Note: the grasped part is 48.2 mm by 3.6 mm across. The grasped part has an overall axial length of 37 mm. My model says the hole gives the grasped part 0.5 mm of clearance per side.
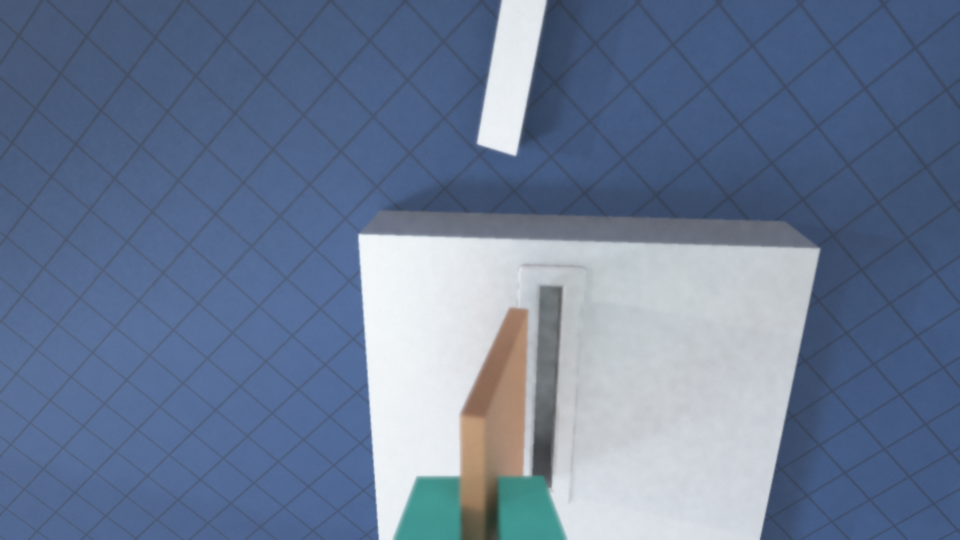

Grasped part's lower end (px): (516, 417)
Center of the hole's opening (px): (546, 395)
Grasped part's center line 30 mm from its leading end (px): (482, 524)
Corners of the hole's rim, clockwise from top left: (539, 287), (563, 287), (552, 490), (531, 488)
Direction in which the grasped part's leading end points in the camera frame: [0.23, -0.35, 0.91]
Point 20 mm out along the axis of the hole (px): (547, 454)
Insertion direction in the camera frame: [0.08, -0.35, 0.93]
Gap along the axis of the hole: 8 mm
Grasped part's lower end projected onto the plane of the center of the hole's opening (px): (517, 395)

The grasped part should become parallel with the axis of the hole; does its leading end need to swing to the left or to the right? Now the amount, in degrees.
Left, 8°

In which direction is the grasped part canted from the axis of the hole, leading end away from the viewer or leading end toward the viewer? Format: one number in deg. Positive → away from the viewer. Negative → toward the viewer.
0

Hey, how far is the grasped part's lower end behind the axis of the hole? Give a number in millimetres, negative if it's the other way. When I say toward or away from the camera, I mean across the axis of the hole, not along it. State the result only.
0
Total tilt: 8°
